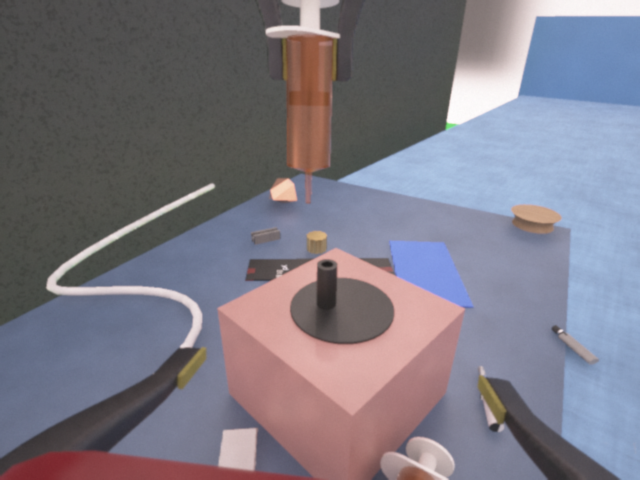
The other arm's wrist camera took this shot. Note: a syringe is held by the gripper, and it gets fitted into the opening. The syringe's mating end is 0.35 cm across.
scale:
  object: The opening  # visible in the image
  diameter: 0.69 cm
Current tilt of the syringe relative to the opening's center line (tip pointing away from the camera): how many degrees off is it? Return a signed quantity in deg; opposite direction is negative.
-10
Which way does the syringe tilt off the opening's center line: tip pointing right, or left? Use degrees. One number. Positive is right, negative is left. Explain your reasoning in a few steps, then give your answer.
Tip at [308, 203]
50 mm back along its center line: [309, 99]
If it were straight, that would be at [307, 100]
The difference has a component of 0.8 px right
At about 2.16 px/mm, that's 0.8 / 2.16 = 0.4 mm
Its rear end leans asin(0.4 / 50) = 0° that way
Answer: 0
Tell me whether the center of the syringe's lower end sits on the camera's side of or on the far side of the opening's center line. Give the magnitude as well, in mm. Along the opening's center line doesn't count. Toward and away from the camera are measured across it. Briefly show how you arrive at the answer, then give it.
Tip at [308, 203], opening at [327, 264]
Gap along the axis ≈ 35.5 mm
Pushed straight in, it lands at [308, 262]
Its miss has a component of 1.9 px away from the camera
Scale that way ≈ 0.95 px/mm
Offset = 1.9 / 0.95 = 2.0 mm
Answer: 2.0 mm to the far side
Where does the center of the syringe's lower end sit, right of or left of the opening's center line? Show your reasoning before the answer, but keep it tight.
Tip at [308, 203], opening at [327, 264]
Gap along the axis ≈ 35.5 mm
Pushed straight in, it lands at [308, 262]
Its miss has a component of 18.9 px left
Scale that way ≈ 1.81 px/mm
Offset = 18.9 / 1.81 = 10.4 mm
Answer: left
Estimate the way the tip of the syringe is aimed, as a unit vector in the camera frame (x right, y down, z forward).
[-0.02, 0.95, 0.31]
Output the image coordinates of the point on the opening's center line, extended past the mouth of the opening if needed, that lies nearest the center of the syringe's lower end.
[328, 204]
